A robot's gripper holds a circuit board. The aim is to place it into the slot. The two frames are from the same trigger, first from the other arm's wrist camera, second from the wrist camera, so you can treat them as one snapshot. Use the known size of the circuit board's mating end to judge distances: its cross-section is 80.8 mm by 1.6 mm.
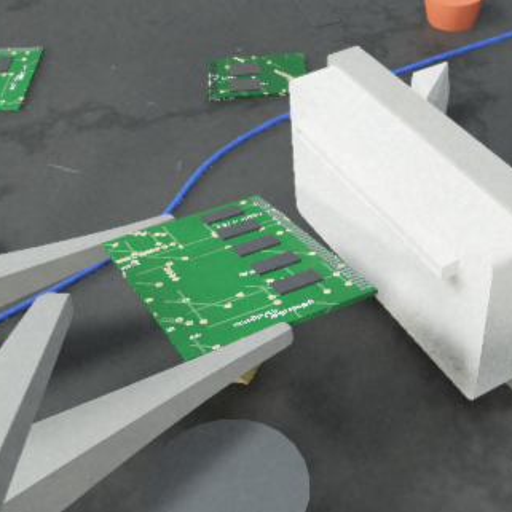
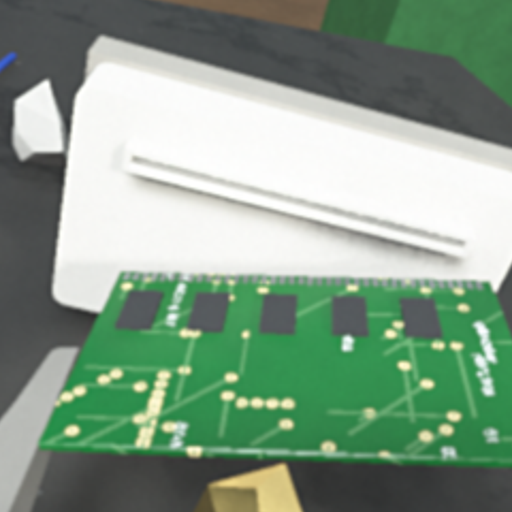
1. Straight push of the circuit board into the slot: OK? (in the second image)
Not yet. Swing the circuit board's tail end 4° away from the camera, pivoting on its leading end. Twist it 15° clockwise, as seen from its tail end. Shift the circuit board 7.6 mm toward the camera. Then slide it straight in.
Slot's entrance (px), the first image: (360, 194)
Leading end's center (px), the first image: (311, 238)
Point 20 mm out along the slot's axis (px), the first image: (306, 217)
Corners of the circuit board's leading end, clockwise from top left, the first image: (260, 196), (374, 286), (375, 290), (260, 200)
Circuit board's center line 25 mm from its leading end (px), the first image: (238, 262)
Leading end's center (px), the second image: (303, 278)
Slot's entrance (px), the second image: (302, 204)
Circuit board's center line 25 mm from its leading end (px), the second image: (299, 342)
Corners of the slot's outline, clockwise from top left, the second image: (137, 157), (461, 241), (457, 249), (135, 166)
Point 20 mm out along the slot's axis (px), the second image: (302, 248)
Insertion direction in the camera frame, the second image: [0.03, -0.57, 0.82]
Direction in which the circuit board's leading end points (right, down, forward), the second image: [0.06, -0.51, 0.86]
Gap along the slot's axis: 19.9 mm
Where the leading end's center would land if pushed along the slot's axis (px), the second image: (303, 232)
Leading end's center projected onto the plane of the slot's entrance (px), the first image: (364, 215)
